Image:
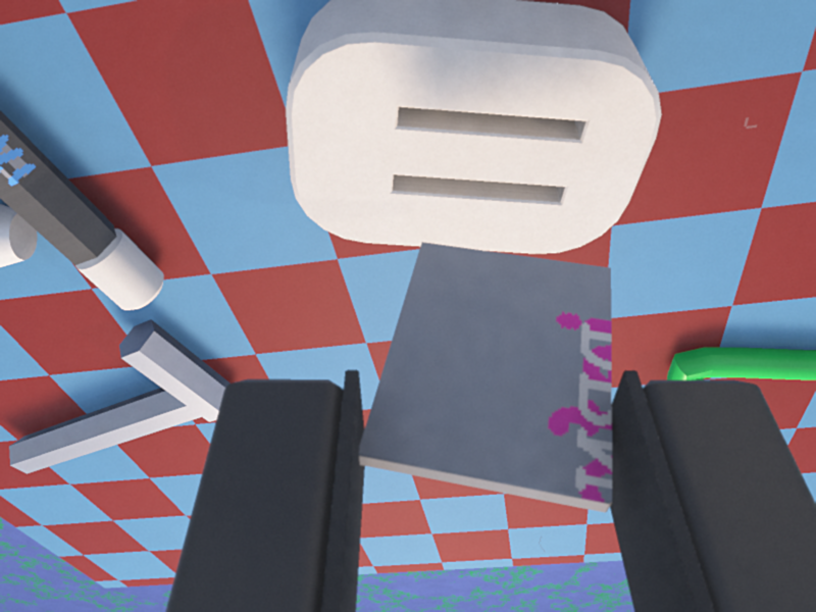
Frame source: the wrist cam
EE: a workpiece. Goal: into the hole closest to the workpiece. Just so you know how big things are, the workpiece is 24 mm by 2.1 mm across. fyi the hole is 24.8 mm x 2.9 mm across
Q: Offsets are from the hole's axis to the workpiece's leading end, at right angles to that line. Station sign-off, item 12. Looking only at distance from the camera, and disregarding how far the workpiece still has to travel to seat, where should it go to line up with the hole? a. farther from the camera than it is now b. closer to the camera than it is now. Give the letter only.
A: b

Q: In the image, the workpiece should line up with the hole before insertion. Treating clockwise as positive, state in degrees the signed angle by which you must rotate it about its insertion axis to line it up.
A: +5°

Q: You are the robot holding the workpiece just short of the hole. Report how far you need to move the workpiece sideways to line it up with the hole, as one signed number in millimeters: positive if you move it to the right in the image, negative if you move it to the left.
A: -3 mm

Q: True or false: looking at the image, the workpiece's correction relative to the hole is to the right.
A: False

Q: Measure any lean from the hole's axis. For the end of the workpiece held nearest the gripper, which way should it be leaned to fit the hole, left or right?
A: right

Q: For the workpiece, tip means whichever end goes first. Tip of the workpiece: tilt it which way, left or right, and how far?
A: 11° to the left

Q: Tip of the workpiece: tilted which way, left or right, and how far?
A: 11° to the right

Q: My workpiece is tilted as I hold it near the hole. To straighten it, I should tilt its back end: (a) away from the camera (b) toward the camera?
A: a

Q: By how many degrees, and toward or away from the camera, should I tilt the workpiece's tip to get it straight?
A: 3 degrees, toward the camera.

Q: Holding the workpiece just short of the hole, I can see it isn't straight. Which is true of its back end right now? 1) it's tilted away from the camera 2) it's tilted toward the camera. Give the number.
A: 2
